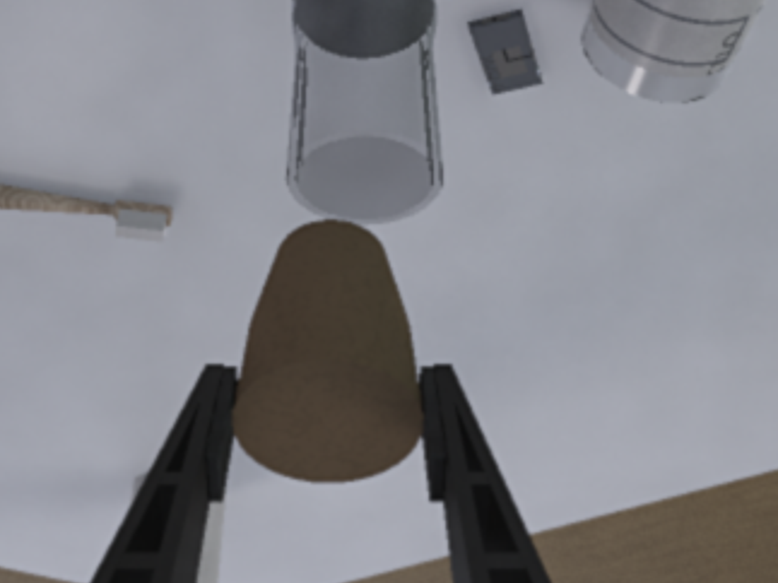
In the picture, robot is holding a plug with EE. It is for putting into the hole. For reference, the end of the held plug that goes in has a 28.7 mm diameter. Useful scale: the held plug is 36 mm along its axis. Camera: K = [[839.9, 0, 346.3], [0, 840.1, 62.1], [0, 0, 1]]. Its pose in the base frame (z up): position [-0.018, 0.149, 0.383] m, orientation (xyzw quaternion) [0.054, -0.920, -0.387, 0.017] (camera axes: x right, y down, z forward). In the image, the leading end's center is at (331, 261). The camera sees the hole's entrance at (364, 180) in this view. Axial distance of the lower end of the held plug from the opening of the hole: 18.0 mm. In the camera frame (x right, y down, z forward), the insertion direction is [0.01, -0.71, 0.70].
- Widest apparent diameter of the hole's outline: 138 px
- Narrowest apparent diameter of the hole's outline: 83 px
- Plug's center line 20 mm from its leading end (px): (329, 343)
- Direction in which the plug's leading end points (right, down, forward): [0.00, -0.51, 0.86]
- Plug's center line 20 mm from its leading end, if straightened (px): (328, 360)
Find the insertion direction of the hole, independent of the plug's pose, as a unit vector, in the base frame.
[0.00, 0.00, -1.00]
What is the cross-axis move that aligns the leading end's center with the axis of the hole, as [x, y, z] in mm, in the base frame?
[-6.3, -3.1, 0.0]
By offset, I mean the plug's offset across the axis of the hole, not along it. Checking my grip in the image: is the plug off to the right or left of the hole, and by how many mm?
Left, 7 mm
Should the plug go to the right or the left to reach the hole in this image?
The right
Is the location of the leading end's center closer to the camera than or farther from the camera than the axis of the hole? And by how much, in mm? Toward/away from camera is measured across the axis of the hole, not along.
2 mm farther
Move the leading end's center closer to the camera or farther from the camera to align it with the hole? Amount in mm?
2 mm closer
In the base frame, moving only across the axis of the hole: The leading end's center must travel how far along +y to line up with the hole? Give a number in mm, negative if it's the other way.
-3
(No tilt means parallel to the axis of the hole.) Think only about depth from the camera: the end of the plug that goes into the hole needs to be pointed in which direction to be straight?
Toward the camera
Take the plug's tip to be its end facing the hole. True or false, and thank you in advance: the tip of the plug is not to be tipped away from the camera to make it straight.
True
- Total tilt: 15°
